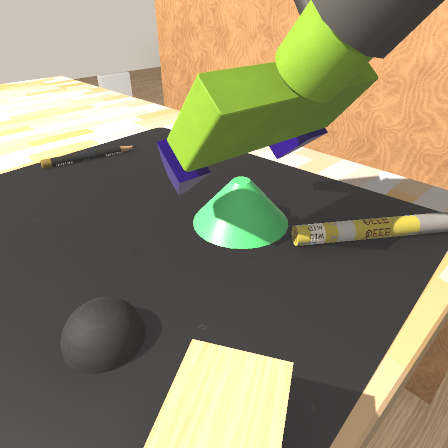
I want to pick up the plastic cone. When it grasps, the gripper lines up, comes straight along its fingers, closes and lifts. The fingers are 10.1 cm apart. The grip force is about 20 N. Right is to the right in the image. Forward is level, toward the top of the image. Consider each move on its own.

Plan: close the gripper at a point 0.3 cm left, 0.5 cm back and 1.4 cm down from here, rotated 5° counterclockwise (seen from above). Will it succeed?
No

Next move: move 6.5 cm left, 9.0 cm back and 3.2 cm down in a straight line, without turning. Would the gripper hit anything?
Yes.

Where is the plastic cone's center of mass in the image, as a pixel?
(240, 209)
